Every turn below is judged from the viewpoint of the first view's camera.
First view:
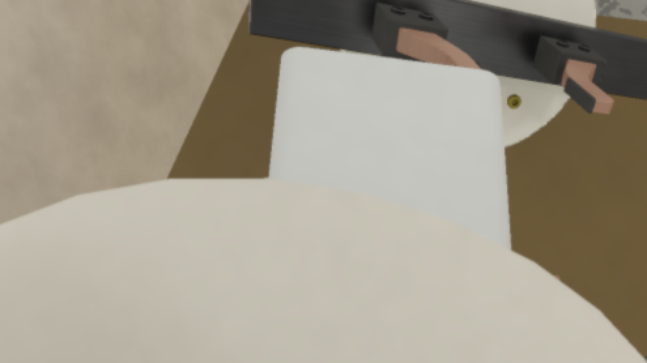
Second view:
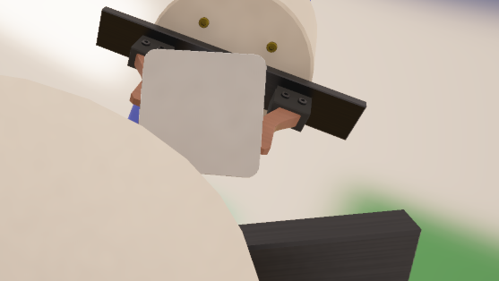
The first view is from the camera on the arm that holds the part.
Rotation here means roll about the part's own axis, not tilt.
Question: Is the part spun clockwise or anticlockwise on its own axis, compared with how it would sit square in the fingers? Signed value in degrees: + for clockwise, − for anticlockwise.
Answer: 17
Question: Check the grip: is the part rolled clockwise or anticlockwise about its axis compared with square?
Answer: Clockwise
